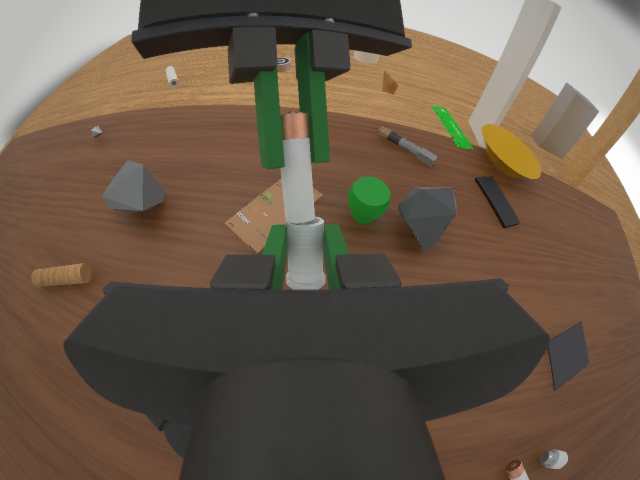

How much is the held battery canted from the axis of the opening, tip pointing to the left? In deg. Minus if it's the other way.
-5
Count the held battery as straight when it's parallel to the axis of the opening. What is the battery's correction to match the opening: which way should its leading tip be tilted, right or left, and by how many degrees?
Left, 5 degrees
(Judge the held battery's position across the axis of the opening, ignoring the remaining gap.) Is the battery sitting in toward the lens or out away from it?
in
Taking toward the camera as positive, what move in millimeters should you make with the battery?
-4 mm
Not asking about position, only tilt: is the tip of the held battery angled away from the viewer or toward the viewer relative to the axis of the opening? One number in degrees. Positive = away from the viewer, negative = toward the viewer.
3
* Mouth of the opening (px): (305, 220)
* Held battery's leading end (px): (300, 219)
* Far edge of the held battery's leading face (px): (300, 214)
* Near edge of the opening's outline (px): (305, 224)
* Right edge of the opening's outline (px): (319, 220)
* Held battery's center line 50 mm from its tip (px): (291, 114)
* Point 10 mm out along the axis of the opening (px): (305, 200)
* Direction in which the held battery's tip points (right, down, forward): [0.06, 0.92, 0.39]
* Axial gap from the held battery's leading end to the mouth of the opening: 2 mm
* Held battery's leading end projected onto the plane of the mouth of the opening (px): (300, 222)
